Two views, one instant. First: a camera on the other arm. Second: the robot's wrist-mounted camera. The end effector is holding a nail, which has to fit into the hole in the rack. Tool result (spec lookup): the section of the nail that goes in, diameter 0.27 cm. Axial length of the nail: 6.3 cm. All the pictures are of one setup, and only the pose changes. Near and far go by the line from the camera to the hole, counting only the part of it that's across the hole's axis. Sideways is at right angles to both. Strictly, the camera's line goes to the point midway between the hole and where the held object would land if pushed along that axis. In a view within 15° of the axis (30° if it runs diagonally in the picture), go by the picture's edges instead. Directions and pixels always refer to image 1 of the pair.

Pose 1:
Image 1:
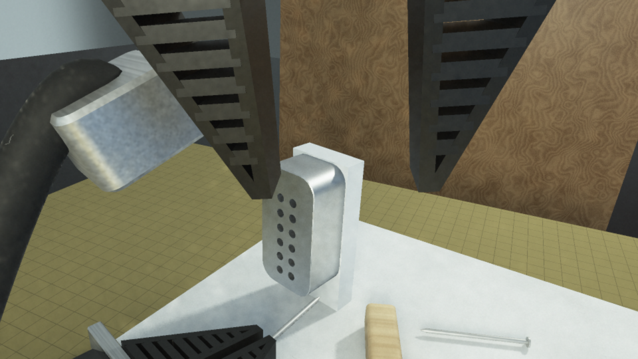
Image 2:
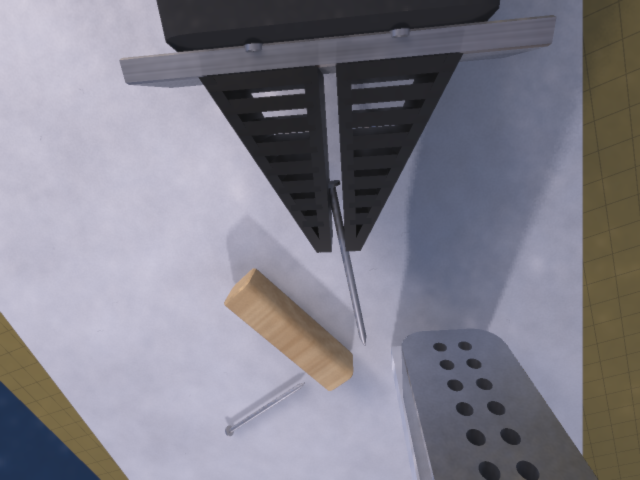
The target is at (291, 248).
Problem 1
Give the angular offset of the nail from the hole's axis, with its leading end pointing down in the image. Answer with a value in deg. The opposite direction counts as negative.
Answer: -5
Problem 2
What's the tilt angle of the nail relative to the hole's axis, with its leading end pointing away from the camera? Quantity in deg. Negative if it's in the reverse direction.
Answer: 3
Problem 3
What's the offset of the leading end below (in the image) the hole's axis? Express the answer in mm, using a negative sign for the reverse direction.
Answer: 30.1
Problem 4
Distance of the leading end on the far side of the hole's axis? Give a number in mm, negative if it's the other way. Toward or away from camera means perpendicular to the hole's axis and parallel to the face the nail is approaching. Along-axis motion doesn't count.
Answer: -11.0

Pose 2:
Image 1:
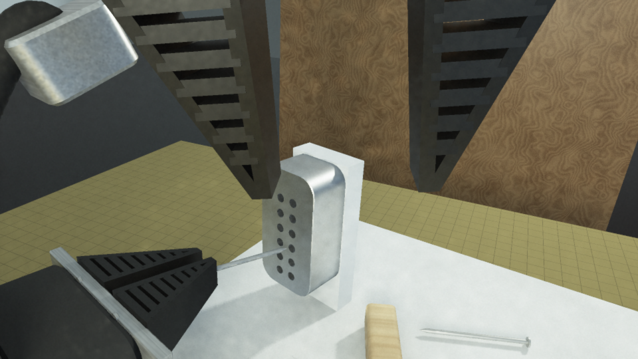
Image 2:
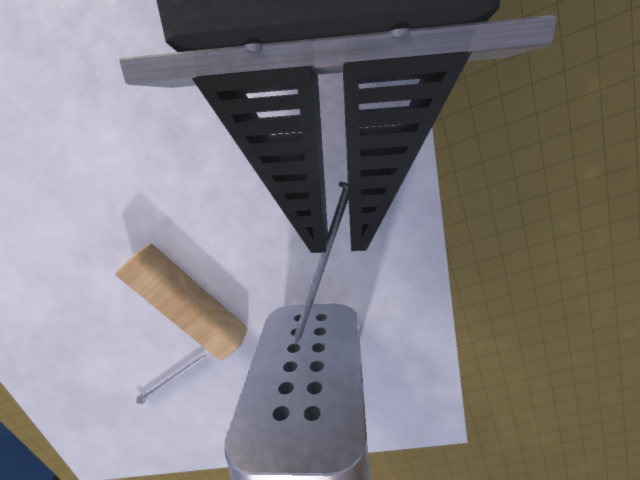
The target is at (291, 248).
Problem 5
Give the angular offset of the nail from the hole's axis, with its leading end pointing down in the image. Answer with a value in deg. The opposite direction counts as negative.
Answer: 11
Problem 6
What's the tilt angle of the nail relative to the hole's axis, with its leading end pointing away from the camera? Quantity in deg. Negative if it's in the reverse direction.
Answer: -18
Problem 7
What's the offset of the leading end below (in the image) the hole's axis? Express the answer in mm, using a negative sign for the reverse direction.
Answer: -1.4
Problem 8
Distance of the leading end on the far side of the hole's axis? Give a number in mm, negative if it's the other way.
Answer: 0.1

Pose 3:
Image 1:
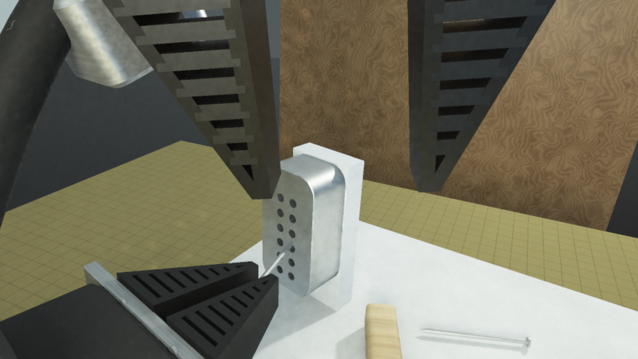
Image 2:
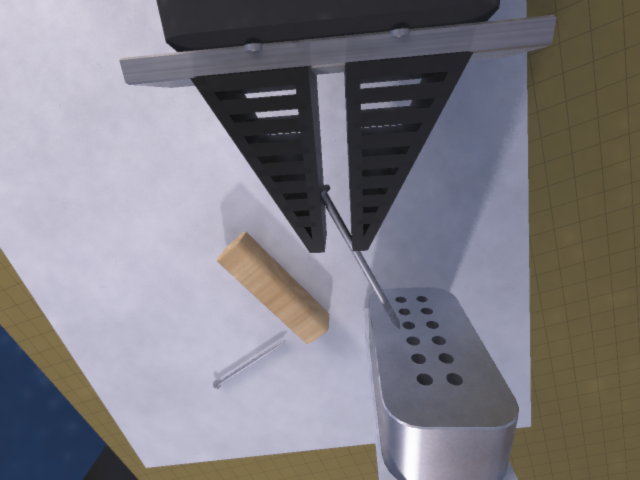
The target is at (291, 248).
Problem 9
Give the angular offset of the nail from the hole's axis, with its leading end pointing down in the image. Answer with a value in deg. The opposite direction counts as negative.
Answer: -12
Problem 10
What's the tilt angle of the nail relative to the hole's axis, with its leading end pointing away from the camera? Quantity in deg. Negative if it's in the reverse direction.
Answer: 22
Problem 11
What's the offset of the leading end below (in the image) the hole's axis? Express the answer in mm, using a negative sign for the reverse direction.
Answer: -2.9
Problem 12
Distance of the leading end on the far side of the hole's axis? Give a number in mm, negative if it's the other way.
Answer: -9.2

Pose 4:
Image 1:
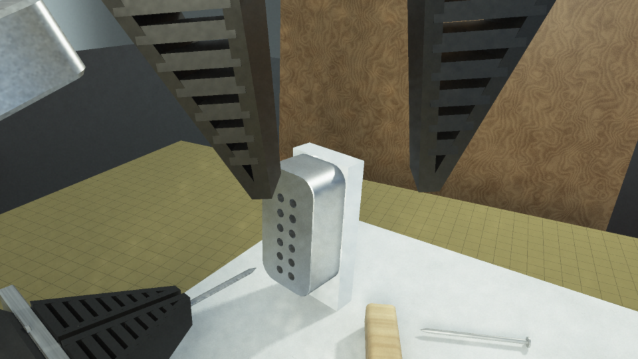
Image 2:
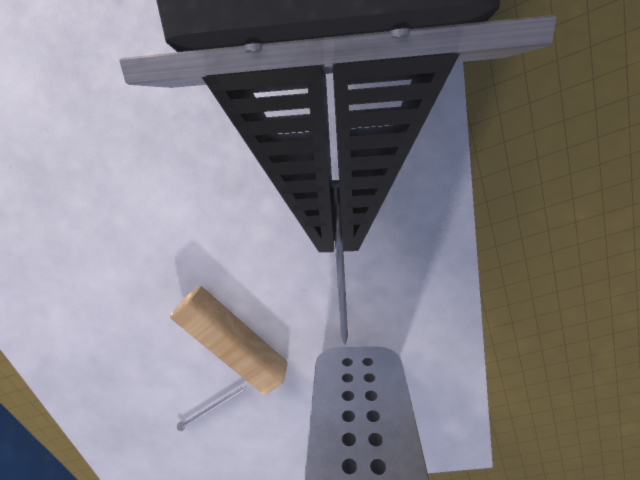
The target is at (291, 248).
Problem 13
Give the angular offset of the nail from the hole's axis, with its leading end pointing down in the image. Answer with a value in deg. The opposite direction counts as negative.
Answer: 0
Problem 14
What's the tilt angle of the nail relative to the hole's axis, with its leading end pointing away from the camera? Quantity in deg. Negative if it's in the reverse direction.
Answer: 0
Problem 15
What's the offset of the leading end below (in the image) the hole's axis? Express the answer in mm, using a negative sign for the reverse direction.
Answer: 0.0
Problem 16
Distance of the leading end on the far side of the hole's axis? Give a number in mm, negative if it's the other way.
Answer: 0.0

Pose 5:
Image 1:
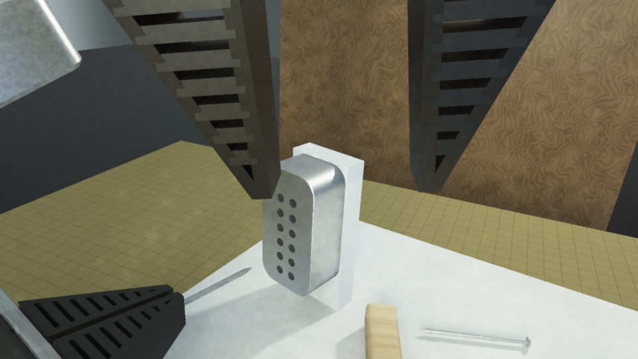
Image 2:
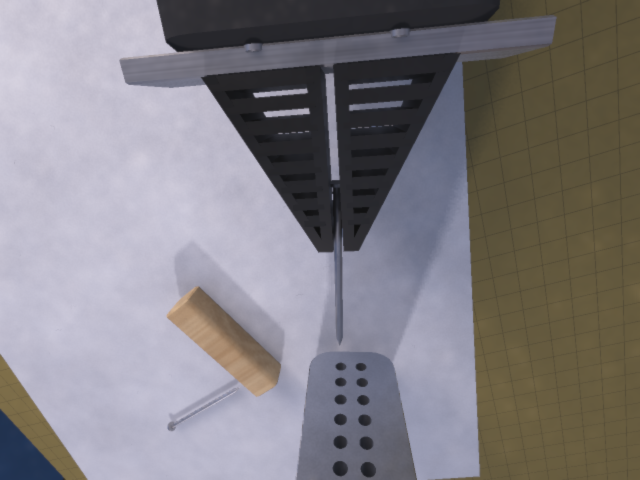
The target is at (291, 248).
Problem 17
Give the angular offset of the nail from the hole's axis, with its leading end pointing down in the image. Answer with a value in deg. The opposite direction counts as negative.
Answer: 1
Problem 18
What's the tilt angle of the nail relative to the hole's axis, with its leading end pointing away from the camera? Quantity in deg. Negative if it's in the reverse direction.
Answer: 1
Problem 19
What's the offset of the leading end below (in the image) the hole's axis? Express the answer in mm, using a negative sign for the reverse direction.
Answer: -1.2
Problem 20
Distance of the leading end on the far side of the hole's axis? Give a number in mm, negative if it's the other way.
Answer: -1.0
